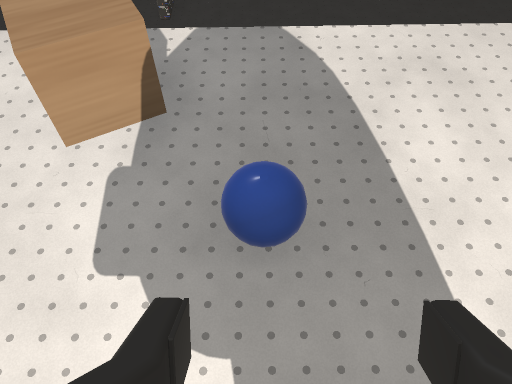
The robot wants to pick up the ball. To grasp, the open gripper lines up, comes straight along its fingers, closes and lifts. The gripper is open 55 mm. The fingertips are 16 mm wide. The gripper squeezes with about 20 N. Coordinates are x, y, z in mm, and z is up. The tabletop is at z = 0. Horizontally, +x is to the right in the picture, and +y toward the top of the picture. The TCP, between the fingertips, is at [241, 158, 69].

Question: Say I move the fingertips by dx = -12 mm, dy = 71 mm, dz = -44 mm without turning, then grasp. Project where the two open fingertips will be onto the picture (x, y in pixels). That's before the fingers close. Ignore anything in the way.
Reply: [192, 197] and [319, 198]

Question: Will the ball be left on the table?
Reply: No
